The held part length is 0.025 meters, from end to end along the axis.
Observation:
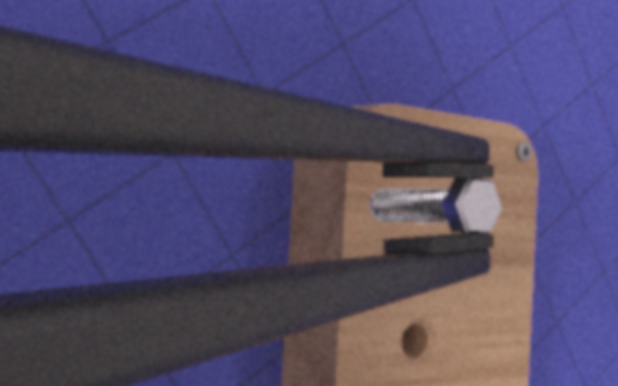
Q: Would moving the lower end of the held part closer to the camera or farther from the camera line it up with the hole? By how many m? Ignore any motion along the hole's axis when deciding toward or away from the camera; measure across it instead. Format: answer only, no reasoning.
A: Farther, 0.0183 m

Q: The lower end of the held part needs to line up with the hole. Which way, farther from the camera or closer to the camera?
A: Farther

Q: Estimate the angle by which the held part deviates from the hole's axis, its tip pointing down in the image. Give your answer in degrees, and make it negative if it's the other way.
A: 0
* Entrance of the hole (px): [418, 341]
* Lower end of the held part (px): [382, 205]
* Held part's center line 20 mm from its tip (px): [461, 206]
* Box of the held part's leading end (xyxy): [369, 189, 394, 221]
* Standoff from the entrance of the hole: 0.0080 m
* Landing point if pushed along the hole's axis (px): [353, 205]
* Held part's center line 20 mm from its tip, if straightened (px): [460, 206]
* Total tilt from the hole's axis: 1°
